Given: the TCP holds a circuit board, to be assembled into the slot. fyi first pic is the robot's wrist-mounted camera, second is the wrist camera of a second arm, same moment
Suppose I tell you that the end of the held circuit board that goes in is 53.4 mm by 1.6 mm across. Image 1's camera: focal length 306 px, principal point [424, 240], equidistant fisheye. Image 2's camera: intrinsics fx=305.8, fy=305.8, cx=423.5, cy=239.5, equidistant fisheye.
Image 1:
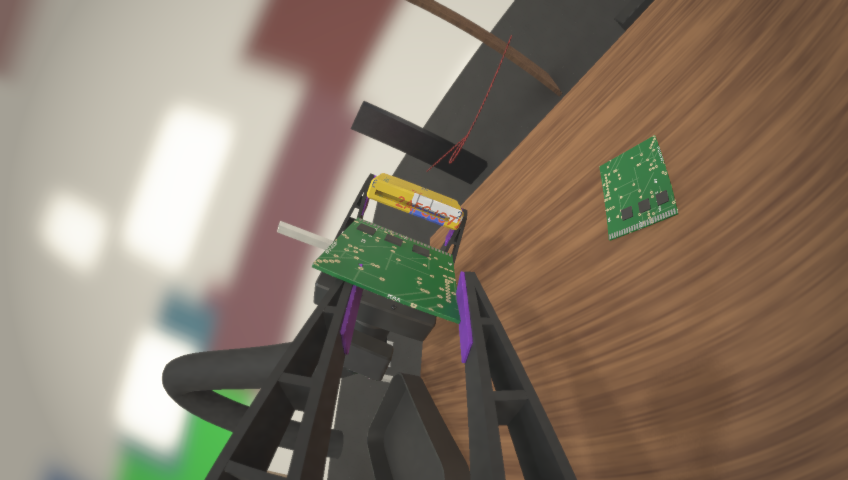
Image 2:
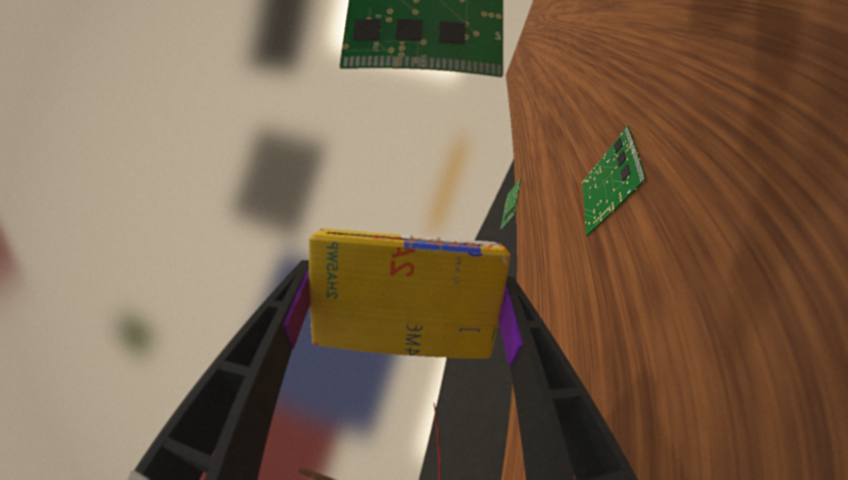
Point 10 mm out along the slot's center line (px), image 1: [411, 208]
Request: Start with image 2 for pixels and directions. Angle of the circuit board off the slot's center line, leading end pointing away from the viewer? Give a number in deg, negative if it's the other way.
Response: 0
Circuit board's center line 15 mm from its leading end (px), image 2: [423, 29]
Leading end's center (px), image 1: [404, 237]
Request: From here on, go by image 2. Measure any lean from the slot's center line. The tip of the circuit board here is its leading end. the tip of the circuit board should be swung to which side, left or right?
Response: left
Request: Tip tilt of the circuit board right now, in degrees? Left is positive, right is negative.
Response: -2°
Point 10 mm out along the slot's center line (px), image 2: [407, 210]
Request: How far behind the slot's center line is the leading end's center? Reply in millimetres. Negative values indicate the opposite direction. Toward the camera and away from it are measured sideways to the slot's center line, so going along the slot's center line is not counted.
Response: -5.3
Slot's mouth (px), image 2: [405, 239]
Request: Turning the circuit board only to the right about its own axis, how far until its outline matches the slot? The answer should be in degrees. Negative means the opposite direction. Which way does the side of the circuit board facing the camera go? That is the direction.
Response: 1
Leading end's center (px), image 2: [421, 69]
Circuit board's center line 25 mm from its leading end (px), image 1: [399, 254]
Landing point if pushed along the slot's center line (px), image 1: [409, 212]
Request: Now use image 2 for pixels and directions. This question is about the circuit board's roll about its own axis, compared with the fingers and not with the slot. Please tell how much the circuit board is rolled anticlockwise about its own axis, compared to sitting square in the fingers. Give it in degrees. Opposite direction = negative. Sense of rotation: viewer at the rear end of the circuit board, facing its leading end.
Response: -17
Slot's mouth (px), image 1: [412, 205]
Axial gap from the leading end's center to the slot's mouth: 57.0 mm
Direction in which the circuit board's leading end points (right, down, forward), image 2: [-0.06, 0.97, 0.22]
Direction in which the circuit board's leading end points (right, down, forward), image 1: [0.04, -0.31, 0.95]
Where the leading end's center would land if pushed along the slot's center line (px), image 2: [405, 242]
